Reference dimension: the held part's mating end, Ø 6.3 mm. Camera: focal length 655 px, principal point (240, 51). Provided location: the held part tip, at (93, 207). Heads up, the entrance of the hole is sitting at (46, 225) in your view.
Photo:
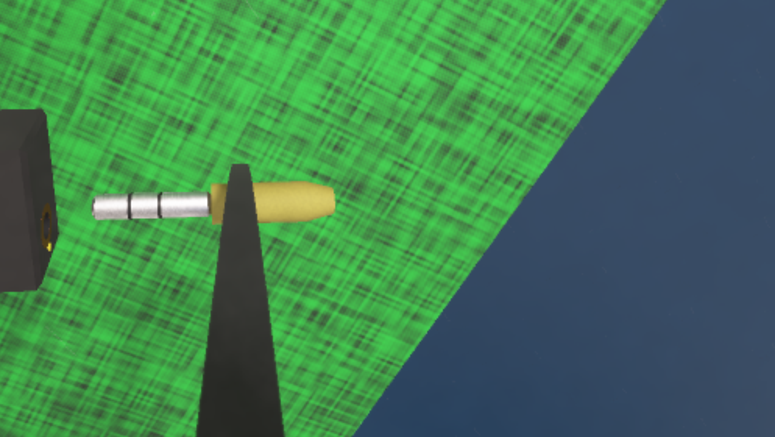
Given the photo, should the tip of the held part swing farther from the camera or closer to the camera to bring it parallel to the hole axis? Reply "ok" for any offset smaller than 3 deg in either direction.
ok

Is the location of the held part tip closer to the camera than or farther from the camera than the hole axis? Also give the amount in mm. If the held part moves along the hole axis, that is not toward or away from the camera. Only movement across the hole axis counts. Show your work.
Tip at (93, 207), hole at (46, 225)
Gap along the axis ≈ 11.0 mm
Pushed straight in, it lands at (49, 208)
Its miss has a component of 1.9 px farther from the camera
Scale that way ≈ 0.94 px/mm
Offset = 1.9 / 0.94 = 2.0 mm
Final answer: farther, 2.0 mm

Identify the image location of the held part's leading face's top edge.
(93, 198)

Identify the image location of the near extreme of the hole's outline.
(43, 225)

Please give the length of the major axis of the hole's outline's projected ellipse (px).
28 px

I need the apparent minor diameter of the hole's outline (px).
6 px

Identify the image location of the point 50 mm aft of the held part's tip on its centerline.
(289, 201)

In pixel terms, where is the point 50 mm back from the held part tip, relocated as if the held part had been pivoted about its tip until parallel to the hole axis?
(289, 200)

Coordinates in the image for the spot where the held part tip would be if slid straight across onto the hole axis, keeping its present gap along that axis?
(91, 224)
